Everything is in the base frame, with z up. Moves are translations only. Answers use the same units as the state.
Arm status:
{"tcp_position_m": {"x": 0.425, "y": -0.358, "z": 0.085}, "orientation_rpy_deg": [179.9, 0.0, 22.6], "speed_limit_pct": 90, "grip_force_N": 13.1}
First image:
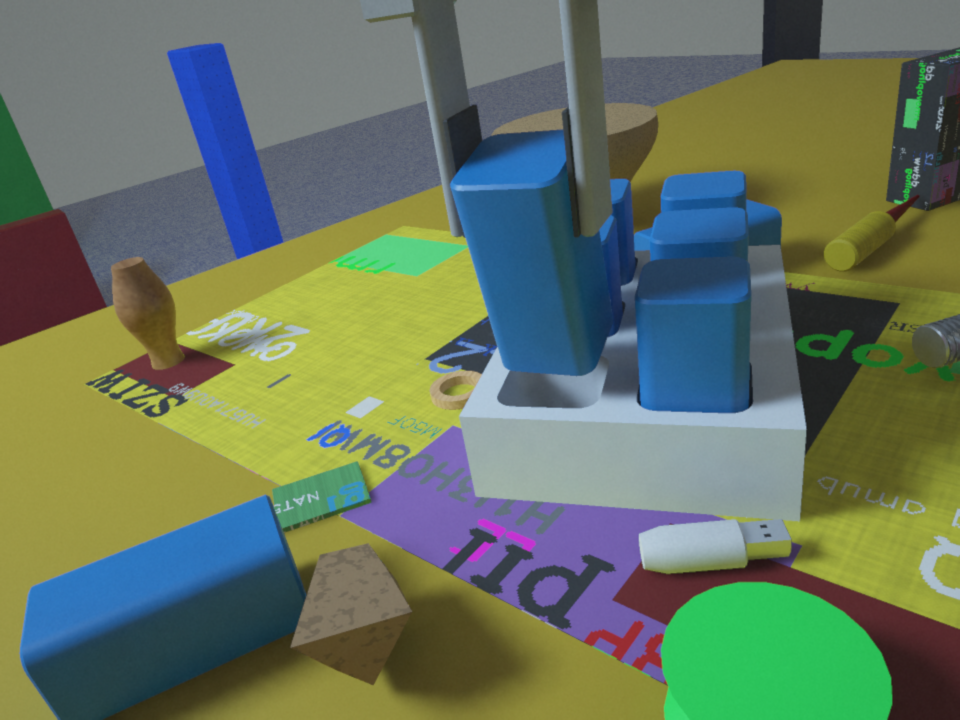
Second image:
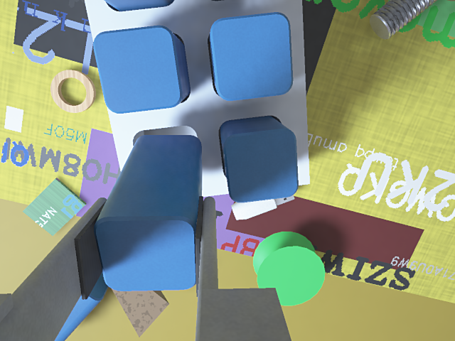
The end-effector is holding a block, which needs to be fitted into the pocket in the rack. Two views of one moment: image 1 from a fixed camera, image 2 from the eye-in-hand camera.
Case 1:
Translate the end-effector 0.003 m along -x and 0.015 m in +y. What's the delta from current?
{"x": -0.003, "y": 0.015, "z": 0.000}
